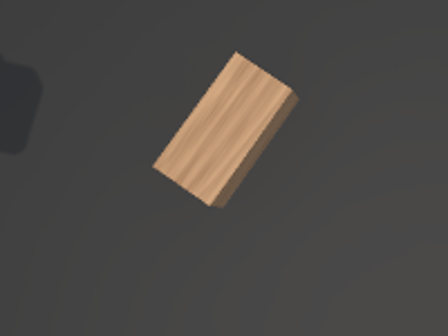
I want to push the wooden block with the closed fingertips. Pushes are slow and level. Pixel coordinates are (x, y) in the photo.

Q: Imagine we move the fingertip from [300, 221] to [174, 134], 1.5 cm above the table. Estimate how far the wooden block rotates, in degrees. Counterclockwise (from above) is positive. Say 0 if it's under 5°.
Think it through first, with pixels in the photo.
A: In the photo, it goes mostly left.
The center of mass is at [229, 131].
The push's line passes below the center of mass.
Pushing left, below the center of mass, turns it clockwise.
Answer: -66
